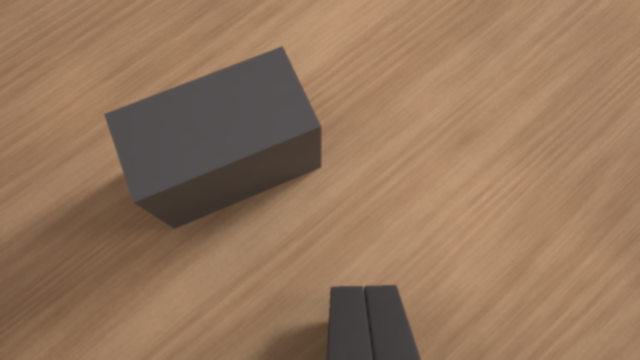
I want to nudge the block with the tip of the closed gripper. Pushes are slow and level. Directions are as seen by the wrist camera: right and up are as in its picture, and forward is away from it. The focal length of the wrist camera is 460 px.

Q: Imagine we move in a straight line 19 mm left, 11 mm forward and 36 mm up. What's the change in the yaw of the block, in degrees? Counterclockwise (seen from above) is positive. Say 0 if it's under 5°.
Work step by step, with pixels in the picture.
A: The push goes from [363, 300] to [286, 150].
In the picture, it goes mostly up.
The center of mass is at [224, 143]. Projected to the push's height, it's at [231, 156].
The push's line passes right of the center of mass.
Pushing up, right of the center of mass, turns it counterclockwise.
Answer: 23

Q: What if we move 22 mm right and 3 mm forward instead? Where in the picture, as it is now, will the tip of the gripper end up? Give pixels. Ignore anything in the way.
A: [451, 297]

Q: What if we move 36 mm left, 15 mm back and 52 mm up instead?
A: [194, 67]
